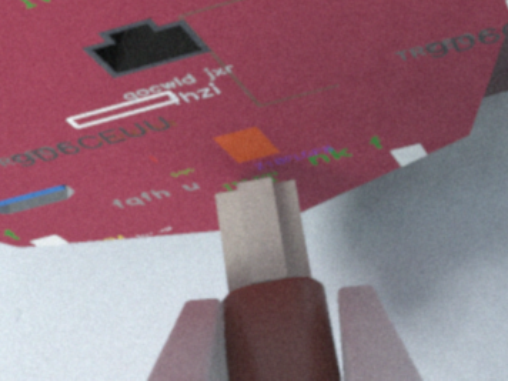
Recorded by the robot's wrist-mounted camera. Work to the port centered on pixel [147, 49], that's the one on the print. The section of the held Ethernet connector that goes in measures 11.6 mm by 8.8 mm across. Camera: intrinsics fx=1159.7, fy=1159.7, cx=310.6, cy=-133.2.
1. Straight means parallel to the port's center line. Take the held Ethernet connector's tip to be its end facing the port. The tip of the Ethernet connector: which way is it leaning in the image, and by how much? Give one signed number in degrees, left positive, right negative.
4°
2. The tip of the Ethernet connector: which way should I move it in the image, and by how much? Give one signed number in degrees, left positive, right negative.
-4°
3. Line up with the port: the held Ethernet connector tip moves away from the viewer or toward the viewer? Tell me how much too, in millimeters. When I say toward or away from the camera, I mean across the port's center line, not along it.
toward, 35.9 mm
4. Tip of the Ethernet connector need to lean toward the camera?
Yes
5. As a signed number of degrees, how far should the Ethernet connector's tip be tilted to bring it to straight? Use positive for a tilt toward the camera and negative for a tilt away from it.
+2°
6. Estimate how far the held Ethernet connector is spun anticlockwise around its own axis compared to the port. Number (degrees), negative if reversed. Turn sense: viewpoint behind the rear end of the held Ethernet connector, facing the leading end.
-18
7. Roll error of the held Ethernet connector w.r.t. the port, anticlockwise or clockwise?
clockwise
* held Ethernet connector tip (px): x=256, y=195
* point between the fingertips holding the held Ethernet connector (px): x=283, y=347
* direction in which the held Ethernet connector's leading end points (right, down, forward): [-0.18, -0.75, 0.64]
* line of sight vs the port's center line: 60 degrees
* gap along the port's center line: 4.8 mm
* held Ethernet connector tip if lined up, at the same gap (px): x=148, y=83
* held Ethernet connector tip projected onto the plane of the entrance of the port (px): x=253, y=164
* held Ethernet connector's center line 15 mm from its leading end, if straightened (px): x=264, y=297
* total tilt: 4 degrees
